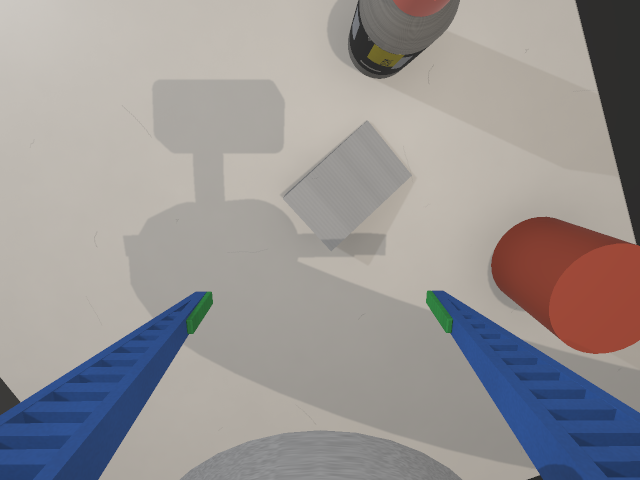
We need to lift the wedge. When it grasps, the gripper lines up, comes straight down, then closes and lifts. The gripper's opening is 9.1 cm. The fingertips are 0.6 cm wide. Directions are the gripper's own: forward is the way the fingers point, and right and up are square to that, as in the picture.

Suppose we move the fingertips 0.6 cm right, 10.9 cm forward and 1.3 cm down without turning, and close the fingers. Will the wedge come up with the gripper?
No.

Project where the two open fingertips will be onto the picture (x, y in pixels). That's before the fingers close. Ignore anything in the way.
[265, 251] and [390, 251]

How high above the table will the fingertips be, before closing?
1.4 cm

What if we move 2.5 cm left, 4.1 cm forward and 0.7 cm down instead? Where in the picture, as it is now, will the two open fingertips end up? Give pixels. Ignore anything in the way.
[189, 277] and [357, 276]

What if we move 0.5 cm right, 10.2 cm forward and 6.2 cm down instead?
[264, 317] and [387, 316]
